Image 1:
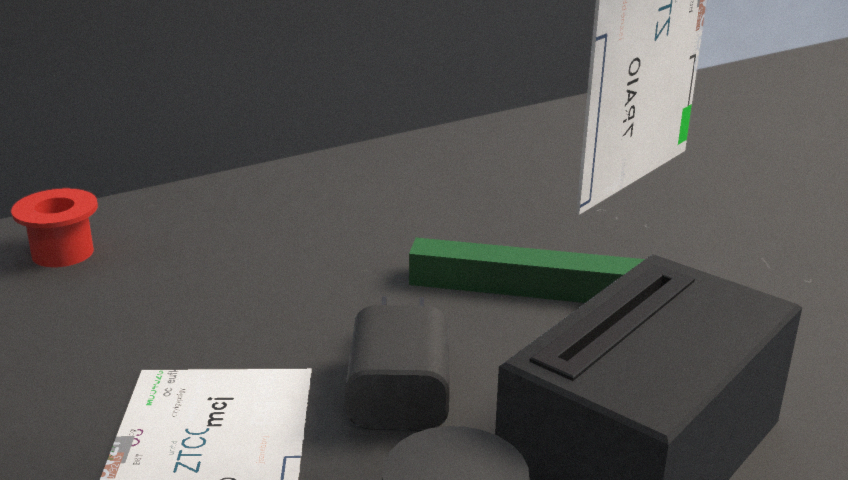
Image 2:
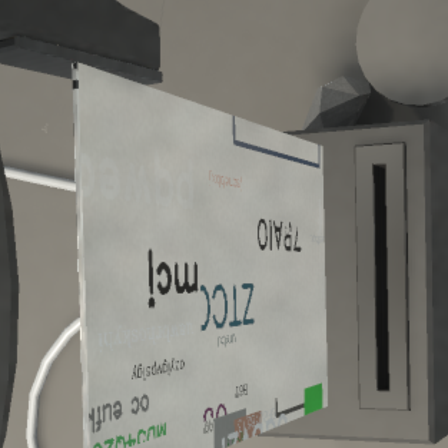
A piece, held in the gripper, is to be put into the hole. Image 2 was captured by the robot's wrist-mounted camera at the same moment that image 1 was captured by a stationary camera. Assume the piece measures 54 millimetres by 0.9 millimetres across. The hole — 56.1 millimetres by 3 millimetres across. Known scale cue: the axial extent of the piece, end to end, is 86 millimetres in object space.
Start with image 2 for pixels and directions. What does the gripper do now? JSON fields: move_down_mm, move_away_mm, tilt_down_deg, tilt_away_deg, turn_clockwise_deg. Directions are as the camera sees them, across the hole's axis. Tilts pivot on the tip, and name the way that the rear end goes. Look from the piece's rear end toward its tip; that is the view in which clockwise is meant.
{"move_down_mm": 0.4, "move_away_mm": -0.4, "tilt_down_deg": 0, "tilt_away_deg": 0, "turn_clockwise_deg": 0}
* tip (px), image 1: (634, 180)
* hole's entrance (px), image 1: (618, 314)
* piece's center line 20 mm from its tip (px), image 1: (643, 105)
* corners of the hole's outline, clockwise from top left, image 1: (557, 356), (662, 274), (671, 278), (567, 360)
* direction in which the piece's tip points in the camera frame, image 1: [-0.02, 0.89, 0.45]
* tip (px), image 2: (323, 276)
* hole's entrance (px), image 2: (381, 277)
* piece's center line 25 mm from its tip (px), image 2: (276, 278)
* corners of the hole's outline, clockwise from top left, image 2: (373, 164), (385, 163), (388, 390), (377, 390)
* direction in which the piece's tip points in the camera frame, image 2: [0.37, -0.04, 0.93]
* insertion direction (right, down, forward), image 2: [0.37, -0.04, 0.93]
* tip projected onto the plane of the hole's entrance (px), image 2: (379, 276)
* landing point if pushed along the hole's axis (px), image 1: (618, 315)
